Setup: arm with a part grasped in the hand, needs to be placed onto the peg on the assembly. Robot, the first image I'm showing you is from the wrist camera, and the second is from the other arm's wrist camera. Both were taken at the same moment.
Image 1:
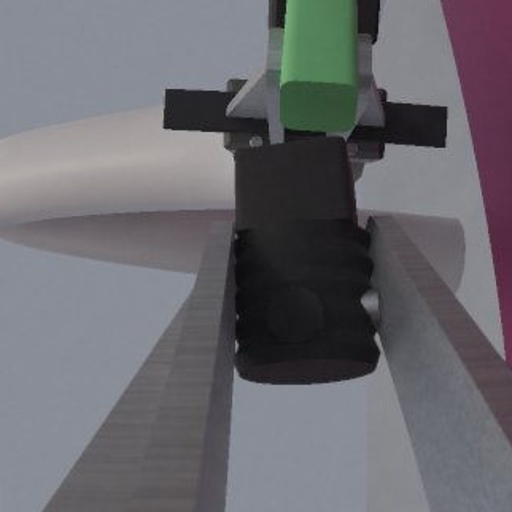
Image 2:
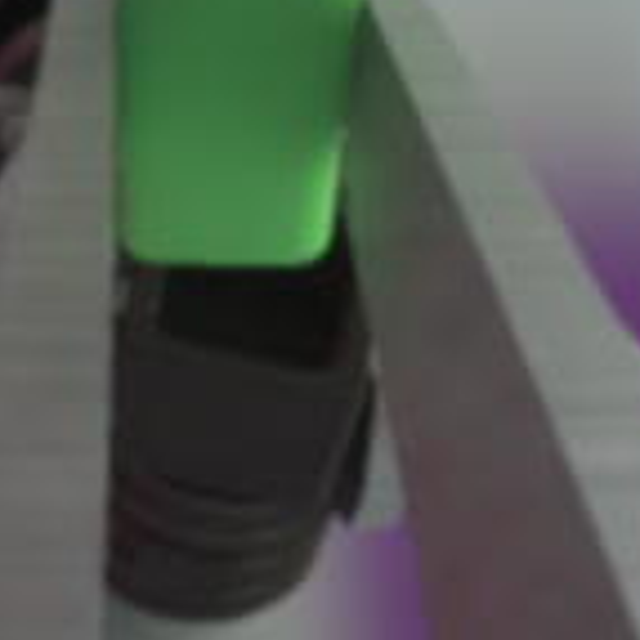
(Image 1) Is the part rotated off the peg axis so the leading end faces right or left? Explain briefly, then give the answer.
Leading end at (296, 167)
30 mm back along its center line: (305, 335)
If it were straight, that would be at (283, 328)
The difference has a component of 22.7 px right
At about 6.39 px/mm, that's 22.7 / 6.39 = 3.6 mm
Its tail end leans asin(3.6 / 30) = 7° that way, so its leading end points left
Final answer: left

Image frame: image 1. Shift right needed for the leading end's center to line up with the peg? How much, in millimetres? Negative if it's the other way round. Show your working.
Leading end at (296, 167), peg at (318, 107)
Gap along the axis ≈ 13.7 mm
Pushed straight on, it lands at (300, 106)
Its miss has a component of 17.4 px left
Scale that way ≈ 5.38 px/mm
Offset = 17.4 / 5.38 = 3.2 mm
Final answer: 3.2

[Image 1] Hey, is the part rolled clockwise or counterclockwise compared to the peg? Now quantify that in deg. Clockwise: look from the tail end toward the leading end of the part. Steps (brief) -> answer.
Across its leading end, its midline runs from (245, 173) to (349, 160)
Matched to the peg, that would run from (243, 169) to (349, 165)
So it's rolled about 11° counterclockwise
Final answer: counterclockwise, 11°

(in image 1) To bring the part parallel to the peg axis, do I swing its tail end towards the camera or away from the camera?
towards

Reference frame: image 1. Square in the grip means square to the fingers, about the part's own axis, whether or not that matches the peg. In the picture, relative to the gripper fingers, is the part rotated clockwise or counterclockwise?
It's rotated counterclockwise.

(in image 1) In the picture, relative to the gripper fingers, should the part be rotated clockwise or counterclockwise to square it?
It should be rotated clockwise.
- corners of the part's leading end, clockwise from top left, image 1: (232, 148), (343, 133), (354, 183), (256, 195)
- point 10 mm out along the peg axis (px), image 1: (316, 151)
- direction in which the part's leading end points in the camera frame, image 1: [0.01, -0.91, 0.41]
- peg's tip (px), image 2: (223, 175)
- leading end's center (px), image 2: (260, 280)
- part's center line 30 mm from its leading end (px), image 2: (199, 491)
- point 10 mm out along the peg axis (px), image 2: (218, 253)
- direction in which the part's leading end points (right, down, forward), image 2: [0.04, -0.71, -0.71]
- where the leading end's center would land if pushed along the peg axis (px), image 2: (270, 176)
